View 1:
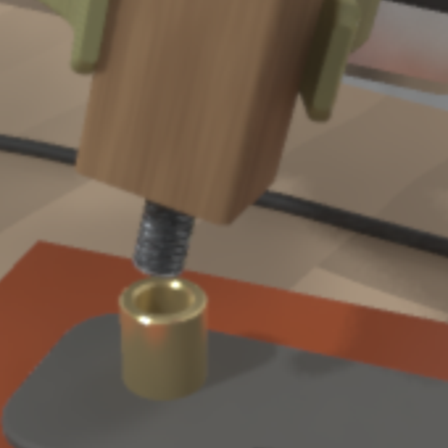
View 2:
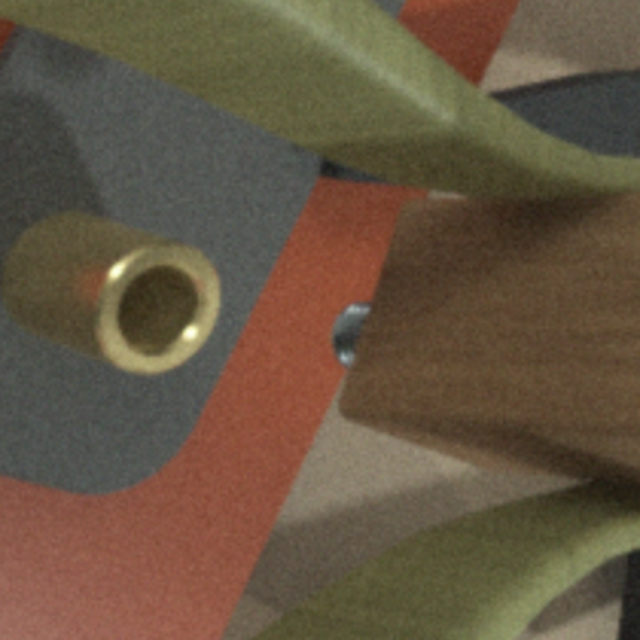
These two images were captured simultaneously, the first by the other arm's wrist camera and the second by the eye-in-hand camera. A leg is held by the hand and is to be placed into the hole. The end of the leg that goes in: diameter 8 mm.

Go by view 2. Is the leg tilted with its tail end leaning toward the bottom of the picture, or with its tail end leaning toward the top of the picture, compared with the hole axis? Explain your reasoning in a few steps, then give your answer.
Leading end at (358, 336)
30 mm back along its center line: (563, 343)
If it were straight, that would be at (573, 407)
The difference has a component of 56.4 px toward the top of the picture
At about 10.03 px/mm, that's 56.4 / 10.03 = 5.6 mm
Its tail end leans asin(5.6 / 30) = 11° that way, so its leading end points toward the bottom of the picture
Answer: up
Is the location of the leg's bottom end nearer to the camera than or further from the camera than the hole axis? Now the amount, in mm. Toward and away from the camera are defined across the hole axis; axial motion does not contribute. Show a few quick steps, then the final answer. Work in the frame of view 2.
View 2: leading end at (358, 336), hole at (162, 308)
View 1: leading end at (157, 266), hole at (163, 297)
Let g be the gap along the axis, d the offset away from view 2's camera, and s the offset downward in view 2
s ≈ -3.8 mm
In view 2 it looks 19.1 mm out along the axis: 0.63 g + 0.77 d + 0.01 s = 19.1
In view 1 it looks 4.7 mm out along the axis: 0.85 g - 0.5 d + 0.18 s = 4.7
Solving: g = 14.1 mm, d = 13.3 mm
Answer: further, 13.3 mm
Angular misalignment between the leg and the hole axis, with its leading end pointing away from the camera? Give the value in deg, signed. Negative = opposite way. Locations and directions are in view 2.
8
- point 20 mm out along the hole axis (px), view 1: (160, 188)
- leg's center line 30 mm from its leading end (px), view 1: (202, 73)
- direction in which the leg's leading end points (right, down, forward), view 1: [-0.22, 0.83, 0.52]
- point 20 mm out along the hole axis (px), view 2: (296, 354)
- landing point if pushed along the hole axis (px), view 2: (269, 307)
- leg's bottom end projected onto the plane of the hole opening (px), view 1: (159, 344)
